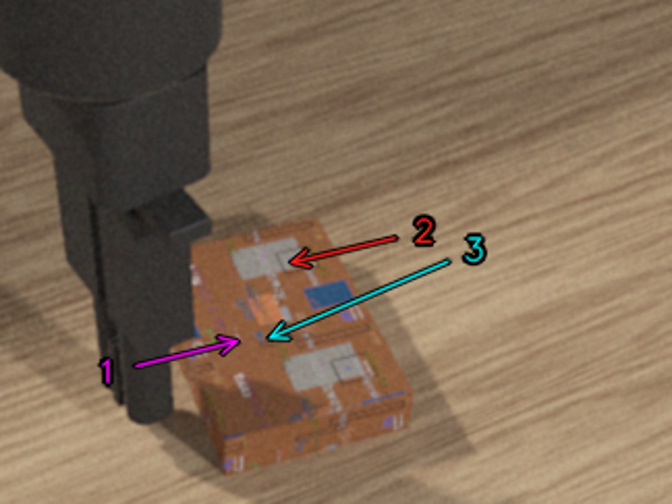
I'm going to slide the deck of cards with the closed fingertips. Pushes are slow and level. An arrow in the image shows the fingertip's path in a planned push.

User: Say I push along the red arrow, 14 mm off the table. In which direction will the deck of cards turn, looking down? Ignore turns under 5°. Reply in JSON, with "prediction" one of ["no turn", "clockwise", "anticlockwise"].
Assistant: {"prediction": "anticlockwise"}
